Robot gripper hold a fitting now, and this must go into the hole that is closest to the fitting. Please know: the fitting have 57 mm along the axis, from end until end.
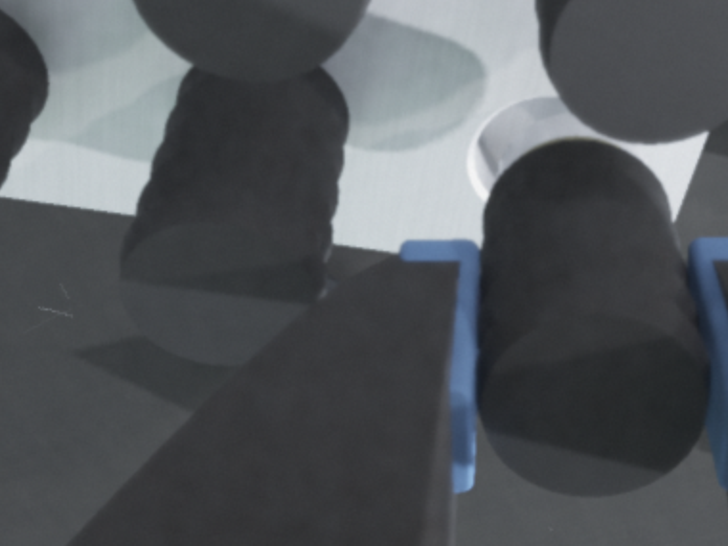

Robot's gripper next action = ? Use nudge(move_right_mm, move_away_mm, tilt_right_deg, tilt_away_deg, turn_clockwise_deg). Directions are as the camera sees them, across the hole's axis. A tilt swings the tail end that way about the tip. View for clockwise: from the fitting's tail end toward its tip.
nudge(-3.8, 5.1, 1, 10, 0)
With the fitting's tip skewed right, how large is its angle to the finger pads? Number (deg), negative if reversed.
0
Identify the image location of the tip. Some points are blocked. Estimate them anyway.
[572, 181]
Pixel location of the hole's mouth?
[546, 161]
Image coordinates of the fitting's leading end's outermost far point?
[578, 244]
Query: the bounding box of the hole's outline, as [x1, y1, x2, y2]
[473, 100, 619, 219]
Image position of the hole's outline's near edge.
[540, 100]
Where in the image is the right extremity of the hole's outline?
[620, 154]
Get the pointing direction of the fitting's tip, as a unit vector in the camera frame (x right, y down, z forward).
[0.00, -0.46, 0.89]
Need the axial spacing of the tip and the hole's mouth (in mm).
12.9 mm
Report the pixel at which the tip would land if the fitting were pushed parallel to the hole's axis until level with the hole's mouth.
[567, 134]
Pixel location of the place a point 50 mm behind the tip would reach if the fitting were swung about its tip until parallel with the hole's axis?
[601, 426]
